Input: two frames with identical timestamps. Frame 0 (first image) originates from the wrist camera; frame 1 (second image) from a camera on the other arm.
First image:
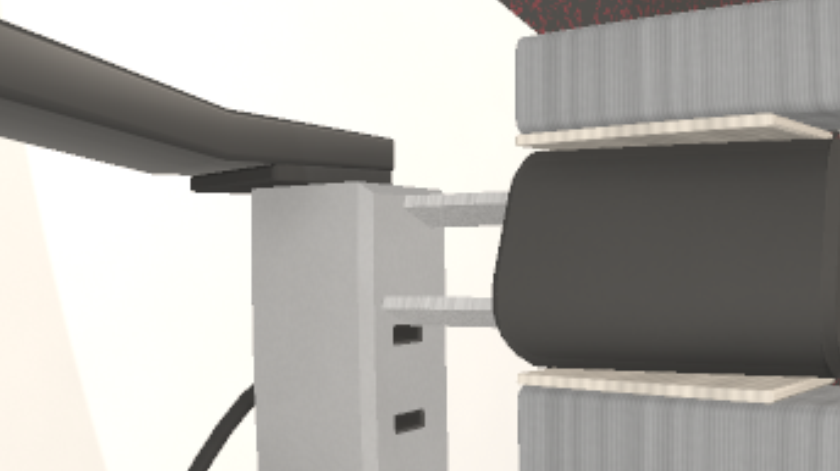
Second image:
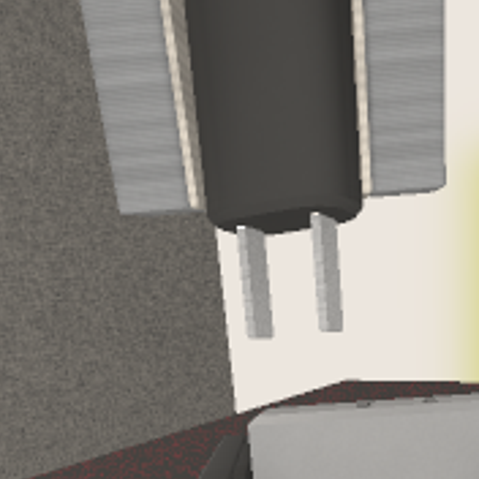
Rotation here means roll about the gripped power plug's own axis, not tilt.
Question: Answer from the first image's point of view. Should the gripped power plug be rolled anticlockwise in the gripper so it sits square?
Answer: Yes

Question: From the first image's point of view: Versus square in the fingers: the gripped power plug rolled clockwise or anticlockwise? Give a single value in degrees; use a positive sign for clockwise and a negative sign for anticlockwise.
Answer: 21

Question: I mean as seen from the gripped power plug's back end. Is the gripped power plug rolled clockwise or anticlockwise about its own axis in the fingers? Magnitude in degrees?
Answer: 21° clockwise

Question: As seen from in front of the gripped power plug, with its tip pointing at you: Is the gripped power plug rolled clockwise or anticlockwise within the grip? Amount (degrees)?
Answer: 21° anticlockwise
